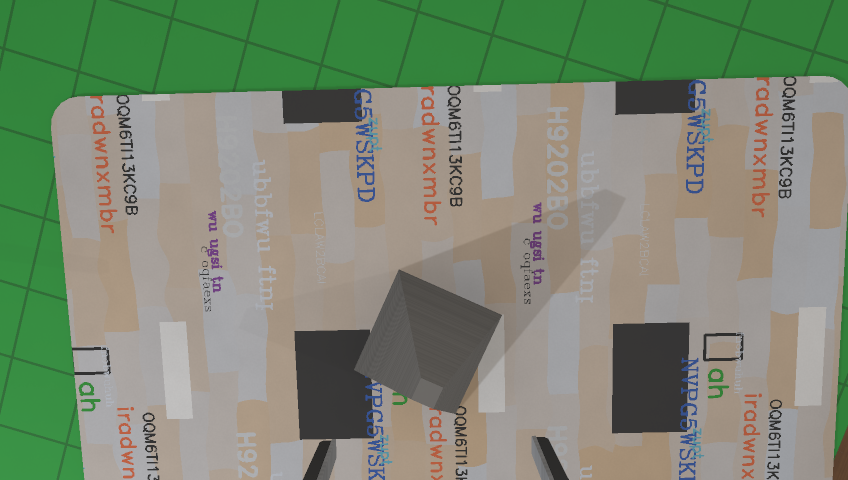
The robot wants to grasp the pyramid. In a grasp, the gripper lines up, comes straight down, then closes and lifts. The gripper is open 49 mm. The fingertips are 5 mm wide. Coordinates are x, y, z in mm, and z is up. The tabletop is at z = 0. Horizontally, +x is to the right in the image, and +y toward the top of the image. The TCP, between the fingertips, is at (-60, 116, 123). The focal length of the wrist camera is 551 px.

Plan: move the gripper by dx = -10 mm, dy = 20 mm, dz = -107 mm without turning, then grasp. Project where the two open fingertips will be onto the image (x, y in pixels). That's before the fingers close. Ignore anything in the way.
(352, 286) and (463, 284)

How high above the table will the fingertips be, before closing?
15 mm

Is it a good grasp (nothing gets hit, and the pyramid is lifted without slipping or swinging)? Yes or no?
No
